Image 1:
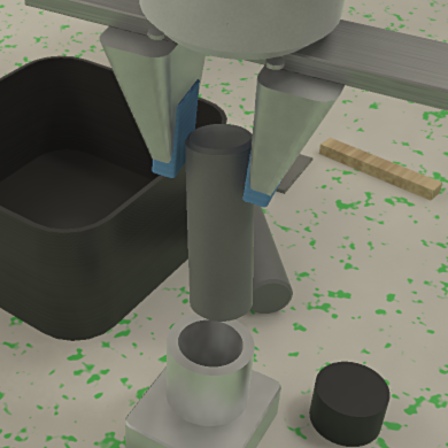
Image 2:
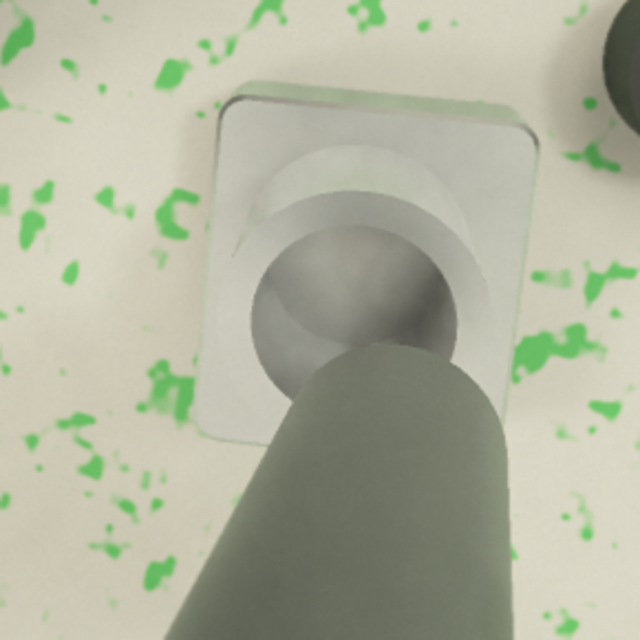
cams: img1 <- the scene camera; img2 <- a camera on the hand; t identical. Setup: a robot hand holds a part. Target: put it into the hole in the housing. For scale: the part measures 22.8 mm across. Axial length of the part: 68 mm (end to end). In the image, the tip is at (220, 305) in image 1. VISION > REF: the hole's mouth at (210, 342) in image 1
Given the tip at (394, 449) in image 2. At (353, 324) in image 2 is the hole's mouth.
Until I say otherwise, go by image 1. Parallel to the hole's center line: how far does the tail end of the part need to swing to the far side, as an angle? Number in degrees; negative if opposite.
-7
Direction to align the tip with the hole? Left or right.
left
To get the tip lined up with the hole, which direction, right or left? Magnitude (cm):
left, 0.3 cm
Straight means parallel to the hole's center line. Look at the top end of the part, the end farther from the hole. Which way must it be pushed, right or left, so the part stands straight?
Right
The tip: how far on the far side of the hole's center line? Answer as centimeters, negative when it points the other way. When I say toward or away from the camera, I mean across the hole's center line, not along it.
-0.6
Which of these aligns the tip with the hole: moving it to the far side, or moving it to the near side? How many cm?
far side, 0.6 cm
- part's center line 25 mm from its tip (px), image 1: (220, 247)
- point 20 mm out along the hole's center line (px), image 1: (213, 305)
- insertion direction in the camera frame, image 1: [0.05, 0.78, 0.62]
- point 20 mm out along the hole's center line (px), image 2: (351, 386)
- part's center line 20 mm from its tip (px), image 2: (375, 527)
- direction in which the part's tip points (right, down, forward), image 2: [0.20, -0.06, 0.98]
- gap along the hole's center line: 2.6 cm
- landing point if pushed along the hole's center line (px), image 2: (389, 359)
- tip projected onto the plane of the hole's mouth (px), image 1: (217, 353)
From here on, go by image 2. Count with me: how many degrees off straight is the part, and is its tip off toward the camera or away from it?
6 degrees, away from the camera.
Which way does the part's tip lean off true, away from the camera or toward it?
Away
